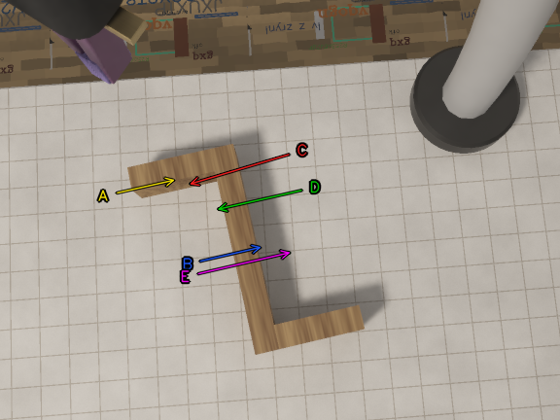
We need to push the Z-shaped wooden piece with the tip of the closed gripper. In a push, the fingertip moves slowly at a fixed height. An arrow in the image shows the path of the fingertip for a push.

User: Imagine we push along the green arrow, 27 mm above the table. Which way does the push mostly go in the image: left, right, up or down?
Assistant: left

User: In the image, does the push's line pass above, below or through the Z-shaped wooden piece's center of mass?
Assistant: Above it

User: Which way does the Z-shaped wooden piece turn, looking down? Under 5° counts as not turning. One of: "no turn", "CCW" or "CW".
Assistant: CCW
